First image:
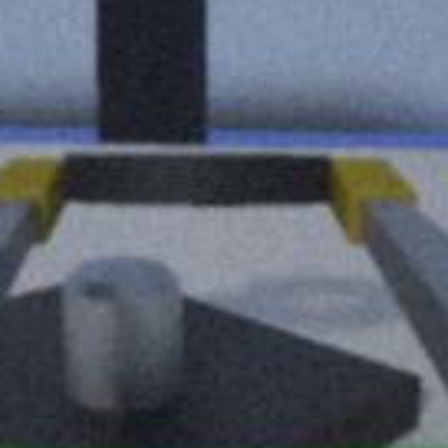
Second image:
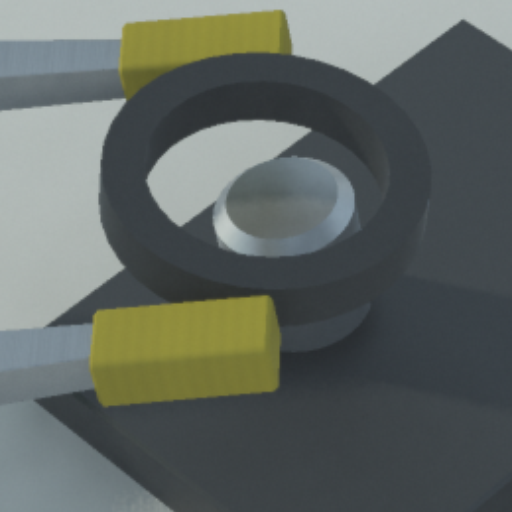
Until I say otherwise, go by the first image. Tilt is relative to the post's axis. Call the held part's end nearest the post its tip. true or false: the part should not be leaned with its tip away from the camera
false
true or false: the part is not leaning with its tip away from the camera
true
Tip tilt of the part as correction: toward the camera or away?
As correction, the tip should be tilted 12.6° away from the camera.
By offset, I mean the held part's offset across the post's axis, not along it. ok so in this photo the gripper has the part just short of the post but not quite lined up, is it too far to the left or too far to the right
too far to the right
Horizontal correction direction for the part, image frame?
left
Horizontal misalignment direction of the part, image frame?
right
